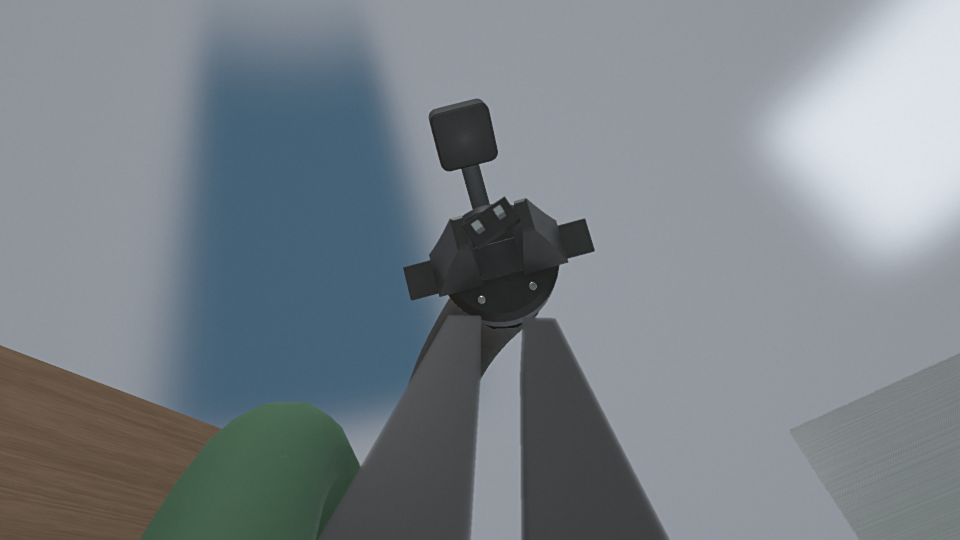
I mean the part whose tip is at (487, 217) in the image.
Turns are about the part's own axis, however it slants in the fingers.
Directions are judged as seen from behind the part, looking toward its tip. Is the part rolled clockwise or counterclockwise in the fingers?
clockwise
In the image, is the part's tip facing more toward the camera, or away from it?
toward
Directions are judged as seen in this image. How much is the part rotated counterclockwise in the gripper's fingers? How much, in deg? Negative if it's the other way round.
19
